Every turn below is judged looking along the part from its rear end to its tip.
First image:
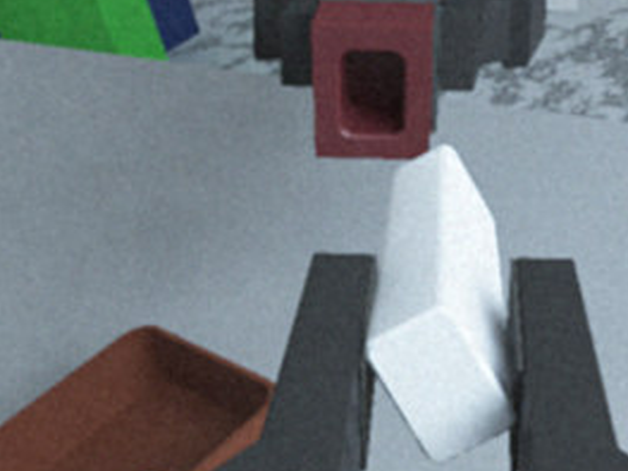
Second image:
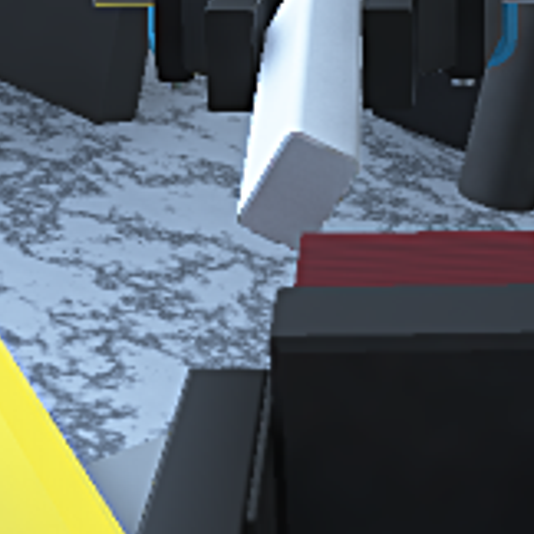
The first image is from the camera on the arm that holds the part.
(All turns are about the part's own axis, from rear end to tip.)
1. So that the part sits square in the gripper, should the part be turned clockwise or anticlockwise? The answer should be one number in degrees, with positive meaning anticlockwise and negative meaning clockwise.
-30

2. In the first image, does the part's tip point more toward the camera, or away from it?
away

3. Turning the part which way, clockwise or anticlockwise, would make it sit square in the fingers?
clockwise
